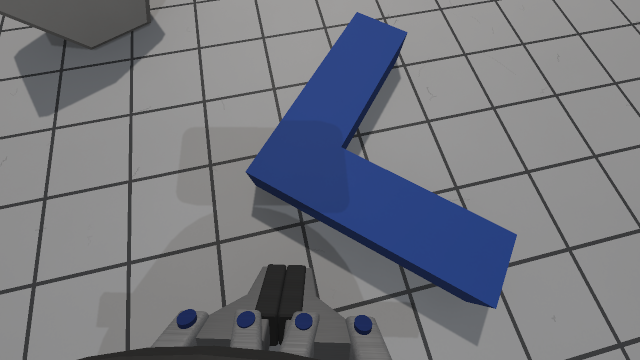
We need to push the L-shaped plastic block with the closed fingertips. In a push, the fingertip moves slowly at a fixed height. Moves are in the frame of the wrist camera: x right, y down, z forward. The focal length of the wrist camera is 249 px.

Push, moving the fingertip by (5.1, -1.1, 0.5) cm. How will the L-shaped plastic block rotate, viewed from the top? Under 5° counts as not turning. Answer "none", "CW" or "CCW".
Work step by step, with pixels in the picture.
The push goes from (287, 278) to (427, 243).
In the picture, it goes mostly right.
The center of mass is at (360, 151). Projected to the push's height, it's at (361, 147).
The push's line passes below the center of mass.
Pushing right, below the center of mass, turns it counterclockwise.
Answer: CCW
